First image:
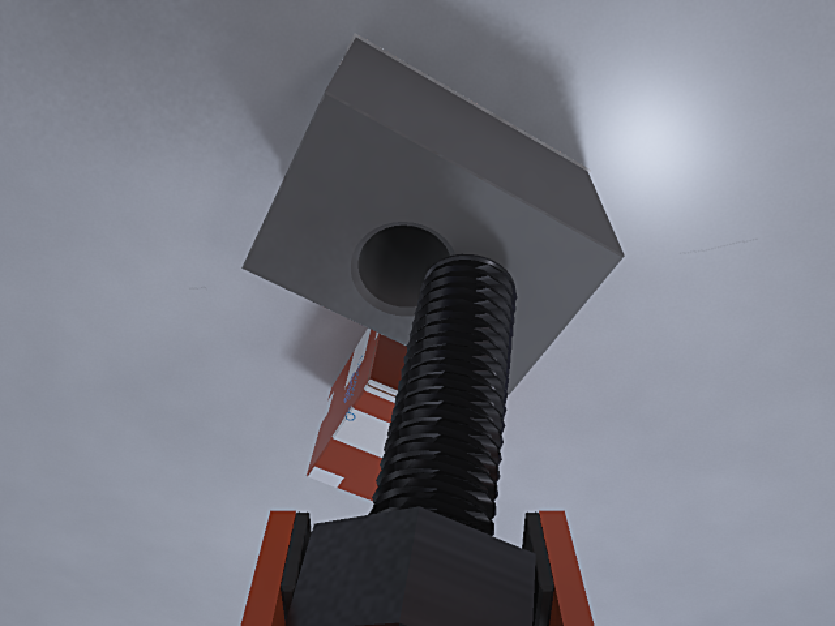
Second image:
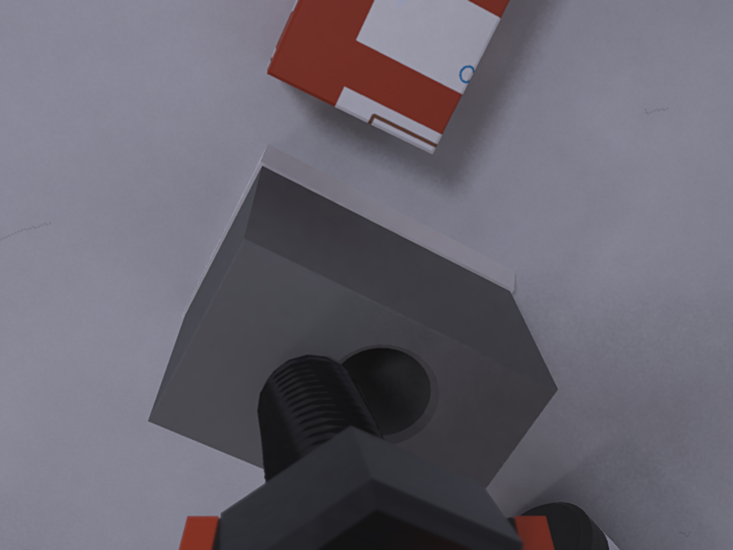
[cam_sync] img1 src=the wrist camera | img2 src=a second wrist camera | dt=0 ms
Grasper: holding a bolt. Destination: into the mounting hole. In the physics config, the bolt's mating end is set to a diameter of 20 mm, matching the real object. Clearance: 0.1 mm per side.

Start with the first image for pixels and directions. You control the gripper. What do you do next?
Swing the bolt's tail end 6.6 deg right and 13.2 deg closer to the camera, pivoting on its tip. Move the bolt 14 mm left and 1 mm closer to the camera. Then slide it straight in.
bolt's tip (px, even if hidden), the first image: (469,287)
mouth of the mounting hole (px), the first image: (404,271)
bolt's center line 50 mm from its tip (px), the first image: (434,504)
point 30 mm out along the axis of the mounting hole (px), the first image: (394,355)
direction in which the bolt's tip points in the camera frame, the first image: [0.16, -0.71, 0.68]
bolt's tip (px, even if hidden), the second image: (309,403)
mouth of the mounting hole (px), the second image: (380,396)
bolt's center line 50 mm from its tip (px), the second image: (345,527)
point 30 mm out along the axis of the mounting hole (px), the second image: (391,494)
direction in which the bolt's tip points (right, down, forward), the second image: [-0.16, -0.18, 0.97]
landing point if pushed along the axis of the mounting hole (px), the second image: (309,392)
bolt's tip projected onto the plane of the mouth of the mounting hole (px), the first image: (469,277)
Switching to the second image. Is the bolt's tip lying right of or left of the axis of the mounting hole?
left
